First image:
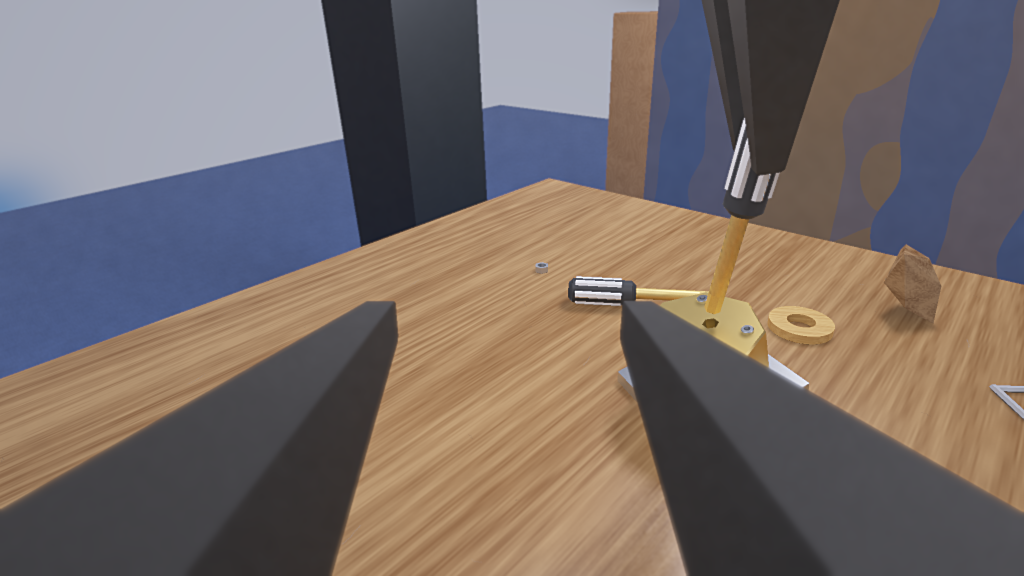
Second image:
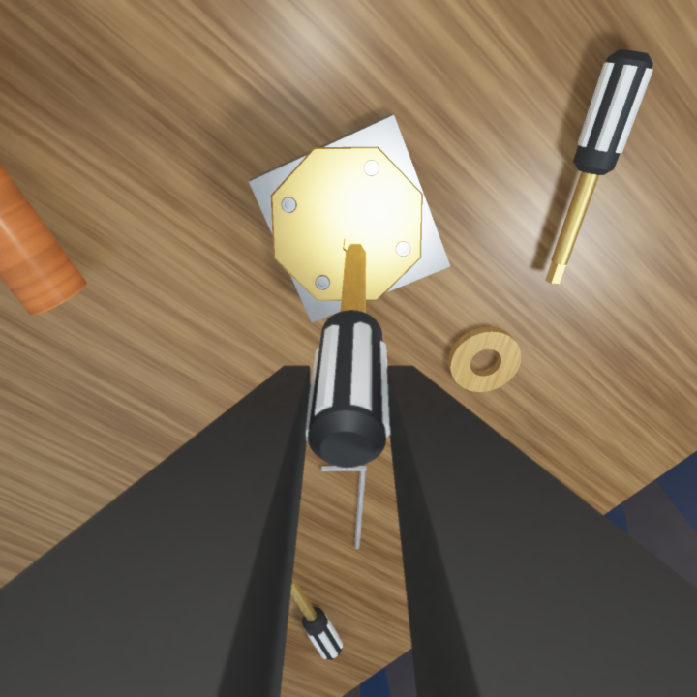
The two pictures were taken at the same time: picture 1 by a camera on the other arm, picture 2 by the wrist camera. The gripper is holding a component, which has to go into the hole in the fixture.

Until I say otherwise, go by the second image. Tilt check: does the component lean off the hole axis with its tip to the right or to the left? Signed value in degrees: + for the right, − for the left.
-1
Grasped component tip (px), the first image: [711, 310]
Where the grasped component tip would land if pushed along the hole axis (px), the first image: [713, 320]
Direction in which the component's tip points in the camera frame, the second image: [0.03, -0.58, 0.81]
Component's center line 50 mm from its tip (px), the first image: [740, 216]
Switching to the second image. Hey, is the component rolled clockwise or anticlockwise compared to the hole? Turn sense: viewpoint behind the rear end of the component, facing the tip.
Clockwise
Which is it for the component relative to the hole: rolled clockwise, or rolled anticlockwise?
Clockwise
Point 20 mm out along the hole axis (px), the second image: [349, 249]
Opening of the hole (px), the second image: [352, 245]
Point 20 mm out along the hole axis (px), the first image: [705, 290]
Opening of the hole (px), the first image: [710, 323]
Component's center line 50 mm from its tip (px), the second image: [352, 327]
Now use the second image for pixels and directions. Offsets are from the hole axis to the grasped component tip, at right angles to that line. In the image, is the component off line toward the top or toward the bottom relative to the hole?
Toward the bottom
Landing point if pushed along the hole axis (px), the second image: [356, 250]
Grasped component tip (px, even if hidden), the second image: [355, 251]
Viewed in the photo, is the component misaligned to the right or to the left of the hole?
Right
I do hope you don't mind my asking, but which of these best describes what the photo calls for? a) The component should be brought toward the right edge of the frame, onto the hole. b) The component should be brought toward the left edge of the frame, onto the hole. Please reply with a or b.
b
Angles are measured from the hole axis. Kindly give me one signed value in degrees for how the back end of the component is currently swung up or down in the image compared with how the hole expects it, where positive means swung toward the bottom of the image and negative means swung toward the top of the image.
+21°
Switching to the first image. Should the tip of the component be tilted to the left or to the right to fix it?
The tip should be tilted to the right.
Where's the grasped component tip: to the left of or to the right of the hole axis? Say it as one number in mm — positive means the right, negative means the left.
+2
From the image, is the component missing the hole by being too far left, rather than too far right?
No
